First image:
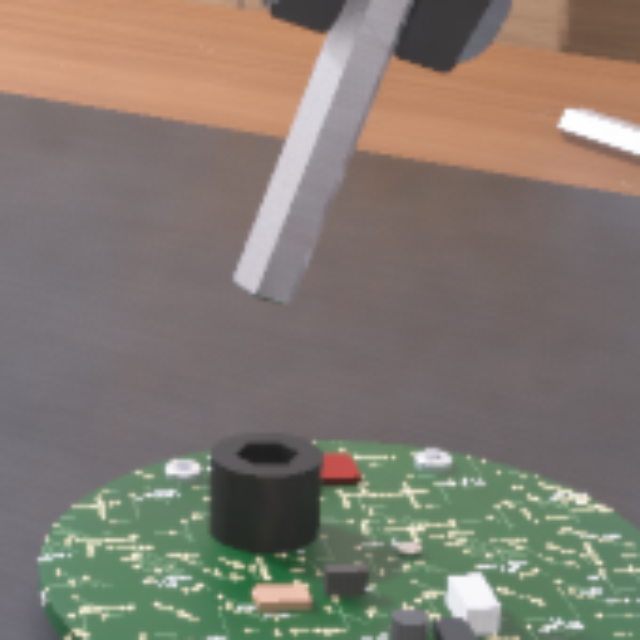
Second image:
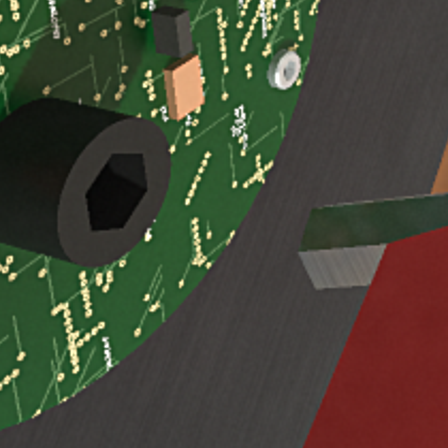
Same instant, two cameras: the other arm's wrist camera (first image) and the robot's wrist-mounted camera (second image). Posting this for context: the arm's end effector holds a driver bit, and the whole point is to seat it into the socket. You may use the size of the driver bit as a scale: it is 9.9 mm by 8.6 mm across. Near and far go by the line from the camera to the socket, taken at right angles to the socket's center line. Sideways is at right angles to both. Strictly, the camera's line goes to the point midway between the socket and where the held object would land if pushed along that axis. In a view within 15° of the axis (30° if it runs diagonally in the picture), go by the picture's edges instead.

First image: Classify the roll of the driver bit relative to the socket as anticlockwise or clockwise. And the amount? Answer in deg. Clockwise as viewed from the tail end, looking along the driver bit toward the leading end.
4 degrees anticlockwise
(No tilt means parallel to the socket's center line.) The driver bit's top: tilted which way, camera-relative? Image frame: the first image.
Away from the camera.
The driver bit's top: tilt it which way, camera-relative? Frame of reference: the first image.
Toward the camera.
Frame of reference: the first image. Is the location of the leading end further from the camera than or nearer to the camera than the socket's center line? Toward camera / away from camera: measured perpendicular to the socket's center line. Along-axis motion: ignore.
Nearer
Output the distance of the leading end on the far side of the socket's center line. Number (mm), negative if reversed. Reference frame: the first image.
-2.9
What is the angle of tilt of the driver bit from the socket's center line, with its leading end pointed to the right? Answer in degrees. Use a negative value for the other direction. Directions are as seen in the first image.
-19
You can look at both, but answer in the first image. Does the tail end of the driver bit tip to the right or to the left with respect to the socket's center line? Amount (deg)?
19 degrees right
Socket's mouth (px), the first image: (267, 453)
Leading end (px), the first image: (262, 292)
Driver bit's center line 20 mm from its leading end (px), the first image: (314, 161)
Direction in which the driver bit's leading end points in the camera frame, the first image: [-0.31, 0.84, 0.44]
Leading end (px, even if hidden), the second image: (324, 245)
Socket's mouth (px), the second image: (117, 191)
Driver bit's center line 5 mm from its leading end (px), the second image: (360, 242)
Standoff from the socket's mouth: 26.5 mm
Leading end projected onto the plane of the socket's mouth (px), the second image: (135, 196)
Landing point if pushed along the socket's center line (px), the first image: (254, 460)
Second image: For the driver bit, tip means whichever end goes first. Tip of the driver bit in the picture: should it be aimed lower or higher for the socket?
higher
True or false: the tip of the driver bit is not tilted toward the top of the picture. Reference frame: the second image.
True
